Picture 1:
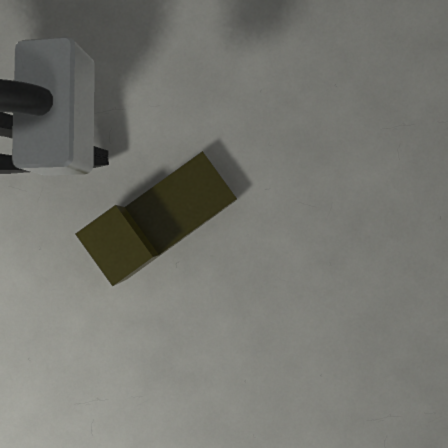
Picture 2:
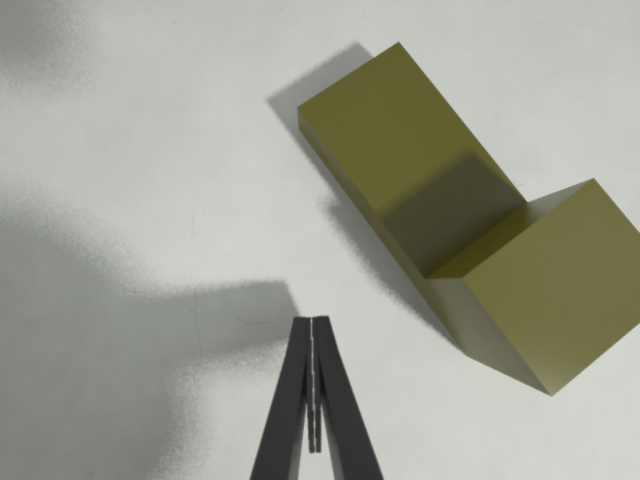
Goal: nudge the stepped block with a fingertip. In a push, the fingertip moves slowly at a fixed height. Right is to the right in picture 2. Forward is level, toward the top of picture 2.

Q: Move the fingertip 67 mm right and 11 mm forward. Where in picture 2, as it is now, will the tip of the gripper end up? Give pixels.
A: (500, 303)

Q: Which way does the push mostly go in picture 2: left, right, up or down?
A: right

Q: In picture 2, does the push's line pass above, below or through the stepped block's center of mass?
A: Below it

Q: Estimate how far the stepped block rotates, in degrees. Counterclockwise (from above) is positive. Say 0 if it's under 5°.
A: 25
